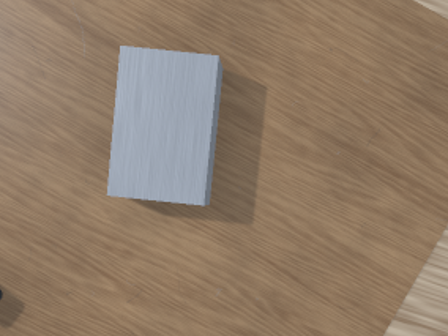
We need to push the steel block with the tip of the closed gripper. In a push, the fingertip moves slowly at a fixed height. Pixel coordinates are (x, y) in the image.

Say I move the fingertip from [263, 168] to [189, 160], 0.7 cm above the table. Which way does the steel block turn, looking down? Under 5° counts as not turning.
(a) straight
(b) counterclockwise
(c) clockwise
c
